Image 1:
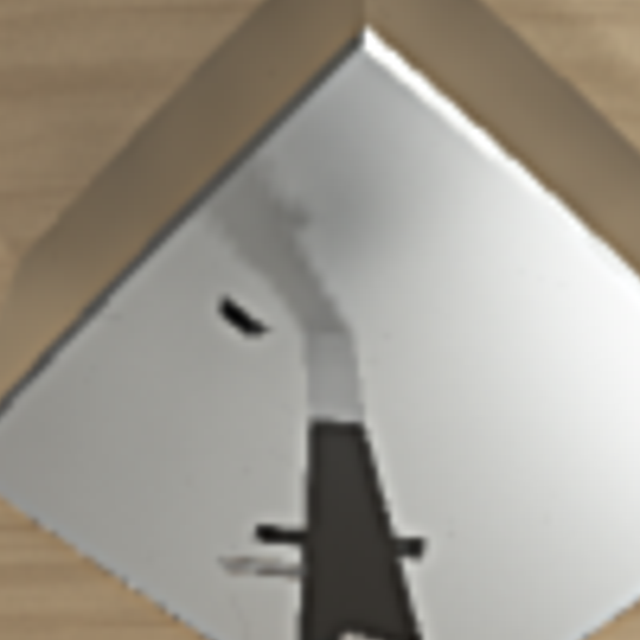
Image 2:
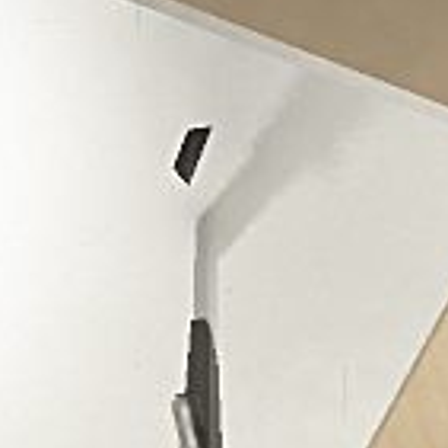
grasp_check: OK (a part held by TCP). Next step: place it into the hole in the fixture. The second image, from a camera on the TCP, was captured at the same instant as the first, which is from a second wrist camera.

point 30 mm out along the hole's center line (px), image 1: [212, 524]
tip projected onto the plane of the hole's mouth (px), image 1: [327, 335]
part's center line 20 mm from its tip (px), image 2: [204, 394]
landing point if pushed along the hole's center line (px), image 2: [205, 238]
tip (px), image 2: [205, 240]
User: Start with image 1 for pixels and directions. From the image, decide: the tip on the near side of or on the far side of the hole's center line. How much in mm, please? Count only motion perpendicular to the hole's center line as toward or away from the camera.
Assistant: far side, 0.9 mm
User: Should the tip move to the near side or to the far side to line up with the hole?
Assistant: near side
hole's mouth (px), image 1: [240, 319]
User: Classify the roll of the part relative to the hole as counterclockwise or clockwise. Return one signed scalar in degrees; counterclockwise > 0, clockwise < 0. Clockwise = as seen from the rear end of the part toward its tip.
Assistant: 31
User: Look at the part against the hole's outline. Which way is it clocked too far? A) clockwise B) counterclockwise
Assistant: B
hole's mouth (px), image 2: [190, 152]
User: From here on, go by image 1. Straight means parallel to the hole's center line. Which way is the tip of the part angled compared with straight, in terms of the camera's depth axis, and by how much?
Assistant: Toward the camera, 2°
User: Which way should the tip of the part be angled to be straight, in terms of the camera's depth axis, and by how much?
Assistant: Away from the camera, 2°
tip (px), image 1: [326, 337]
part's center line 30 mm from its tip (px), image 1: [350, 558]
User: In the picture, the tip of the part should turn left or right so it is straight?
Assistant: right
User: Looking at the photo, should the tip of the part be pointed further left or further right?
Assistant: It should be pointed further right.
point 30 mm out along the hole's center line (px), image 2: [188, 360]
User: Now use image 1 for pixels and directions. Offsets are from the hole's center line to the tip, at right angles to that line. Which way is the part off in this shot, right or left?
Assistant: It's off to the right.
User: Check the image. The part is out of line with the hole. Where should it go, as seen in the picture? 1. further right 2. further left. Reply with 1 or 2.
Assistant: 2
